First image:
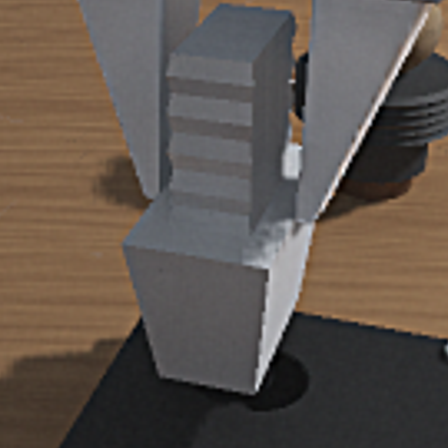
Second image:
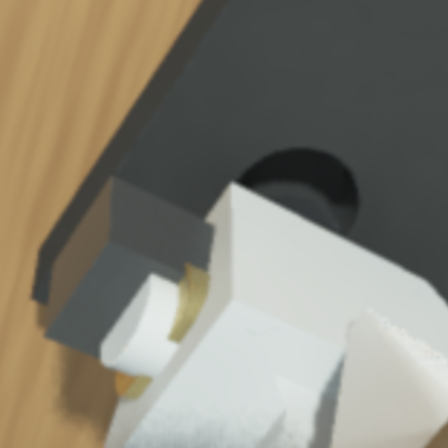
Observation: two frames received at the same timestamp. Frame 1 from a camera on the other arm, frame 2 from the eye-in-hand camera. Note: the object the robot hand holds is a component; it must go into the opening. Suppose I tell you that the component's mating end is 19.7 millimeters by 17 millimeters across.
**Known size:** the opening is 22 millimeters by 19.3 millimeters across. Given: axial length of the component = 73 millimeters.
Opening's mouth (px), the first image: (259, 378)
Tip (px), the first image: (231, 376)
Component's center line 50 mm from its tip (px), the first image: (233, 153)
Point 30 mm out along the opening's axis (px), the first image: (263, 251)
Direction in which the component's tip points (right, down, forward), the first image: [-0.02, 0.79, 0.62]
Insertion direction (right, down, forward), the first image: [-0.02, 0.79, 0.62]
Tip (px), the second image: (282, 243)
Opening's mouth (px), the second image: (294, 210)
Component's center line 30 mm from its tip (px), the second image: (323, 387)
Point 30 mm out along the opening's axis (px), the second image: (339, 348)
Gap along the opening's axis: 0.1 mm
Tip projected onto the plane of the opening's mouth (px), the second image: (282, 242)
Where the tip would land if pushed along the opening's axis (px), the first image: (231, 377)

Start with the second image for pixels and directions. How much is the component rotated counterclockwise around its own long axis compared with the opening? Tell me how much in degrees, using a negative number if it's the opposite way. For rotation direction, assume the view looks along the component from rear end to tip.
0

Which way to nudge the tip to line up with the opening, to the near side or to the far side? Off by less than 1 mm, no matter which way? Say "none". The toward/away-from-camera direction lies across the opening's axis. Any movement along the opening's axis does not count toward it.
Near side

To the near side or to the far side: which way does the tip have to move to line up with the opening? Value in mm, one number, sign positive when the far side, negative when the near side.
-4.7

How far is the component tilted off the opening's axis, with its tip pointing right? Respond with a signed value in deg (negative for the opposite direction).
0
